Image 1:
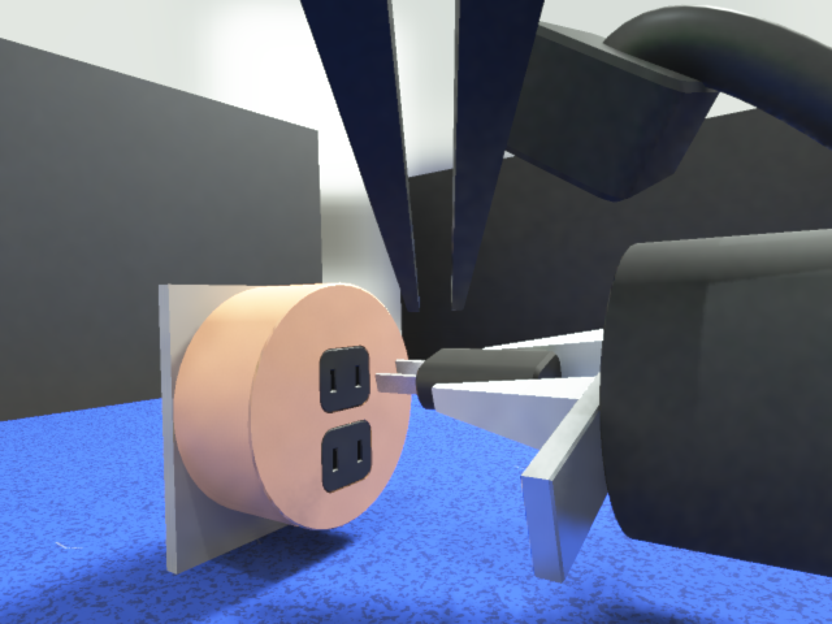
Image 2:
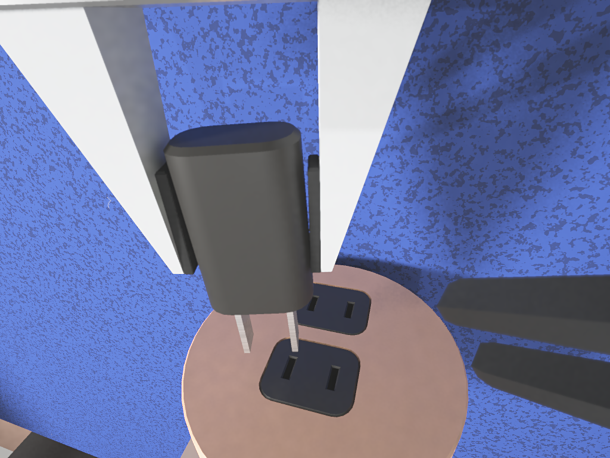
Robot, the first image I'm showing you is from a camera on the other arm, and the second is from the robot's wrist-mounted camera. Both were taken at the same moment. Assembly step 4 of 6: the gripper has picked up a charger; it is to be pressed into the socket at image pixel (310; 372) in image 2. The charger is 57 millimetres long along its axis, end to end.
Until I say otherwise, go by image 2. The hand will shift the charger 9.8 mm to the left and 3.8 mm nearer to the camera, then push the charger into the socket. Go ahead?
No. That move goes the wrong way. Tilt the charger's back end 2.3 deg to the right, pivoting on its tip. Turn it 15.0 deg clockwise, as seen from its back end. Shift the charger 9.8 mm to the right and 3.8 mm nearer to the camera. Then slide it straight in.

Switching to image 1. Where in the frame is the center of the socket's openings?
(346, 378)

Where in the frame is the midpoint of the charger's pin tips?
(387, 375)

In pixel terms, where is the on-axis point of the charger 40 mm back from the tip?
(495, 381)

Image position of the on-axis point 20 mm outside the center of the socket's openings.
(394, 381)

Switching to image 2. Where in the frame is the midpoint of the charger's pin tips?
(272, 343)

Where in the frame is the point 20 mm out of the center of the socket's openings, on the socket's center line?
(308, 323)

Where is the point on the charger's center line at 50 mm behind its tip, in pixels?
(239, 170)

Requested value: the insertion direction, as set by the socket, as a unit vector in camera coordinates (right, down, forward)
[0.03, 0.84, 0.54]

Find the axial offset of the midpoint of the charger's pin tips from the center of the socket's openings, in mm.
9.3 mm

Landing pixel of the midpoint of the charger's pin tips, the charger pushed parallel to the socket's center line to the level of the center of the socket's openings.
(275, 364)

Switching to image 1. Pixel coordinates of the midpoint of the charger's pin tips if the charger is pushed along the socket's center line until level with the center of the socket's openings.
(365, 374)

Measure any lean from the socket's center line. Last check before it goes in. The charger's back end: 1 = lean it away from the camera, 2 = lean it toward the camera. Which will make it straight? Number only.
2

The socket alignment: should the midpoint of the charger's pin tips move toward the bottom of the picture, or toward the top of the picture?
down
